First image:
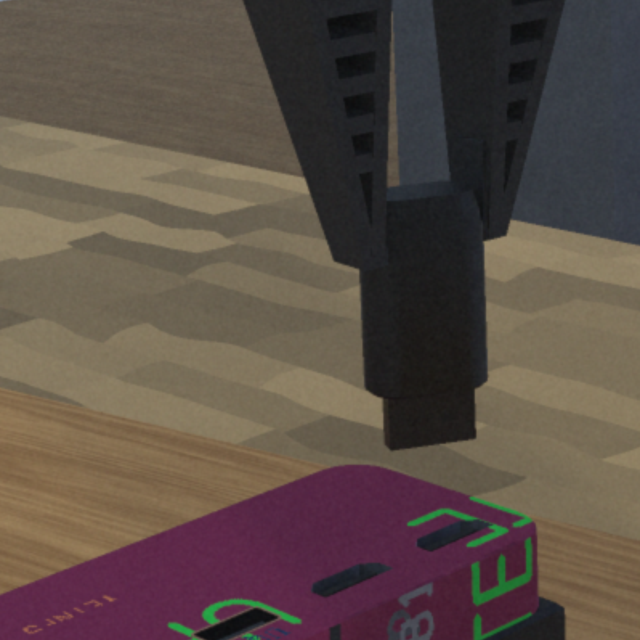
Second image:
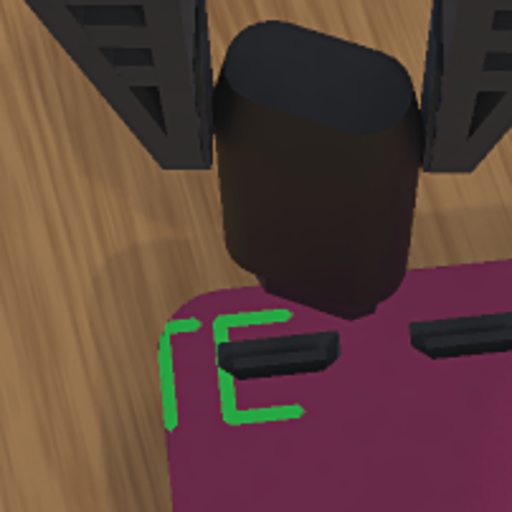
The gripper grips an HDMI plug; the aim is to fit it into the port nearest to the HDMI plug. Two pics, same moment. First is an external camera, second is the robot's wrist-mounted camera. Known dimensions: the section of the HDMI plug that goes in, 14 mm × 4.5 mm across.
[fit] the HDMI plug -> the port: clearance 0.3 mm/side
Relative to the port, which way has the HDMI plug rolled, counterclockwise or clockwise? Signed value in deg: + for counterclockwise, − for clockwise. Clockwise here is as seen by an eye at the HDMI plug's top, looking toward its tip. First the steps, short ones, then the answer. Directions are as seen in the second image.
Across its tip, its midline runs from (254, 270) to (375, 311)
Matched to the port, that would run from (250, 297) to (379, 283)
So it's rolled about 27° clockwise
Answer: -27

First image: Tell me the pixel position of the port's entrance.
(450, 533)

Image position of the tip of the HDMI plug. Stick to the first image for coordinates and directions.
(428, 440)

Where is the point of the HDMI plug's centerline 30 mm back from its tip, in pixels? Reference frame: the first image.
(421, 254)

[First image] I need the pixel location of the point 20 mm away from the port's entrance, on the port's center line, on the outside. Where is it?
(446, 413)

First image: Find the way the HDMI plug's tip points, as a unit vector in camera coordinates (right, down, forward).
[0.07, 0.97, 0.22]

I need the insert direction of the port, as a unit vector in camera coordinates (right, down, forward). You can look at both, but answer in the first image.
[0.07, 0.97, 0.22]

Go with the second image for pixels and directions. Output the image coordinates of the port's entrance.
(279, 356)

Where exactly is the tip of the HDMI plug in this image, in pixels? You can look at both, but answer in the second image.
(315, 290)

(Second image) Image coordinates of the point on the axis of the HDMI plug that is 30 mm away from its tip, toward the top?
(317, 140)

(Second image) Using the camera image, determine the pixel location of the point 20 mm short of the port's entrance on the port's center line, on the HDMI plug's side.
(276, 278)

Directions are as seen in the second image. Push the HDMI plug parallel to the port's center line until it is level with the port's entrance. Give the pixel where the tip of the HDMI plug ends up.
(314, 354)

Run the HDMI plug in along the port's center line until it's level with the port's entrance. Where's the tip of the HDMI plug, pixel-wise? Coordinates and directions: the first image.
(432, 541)
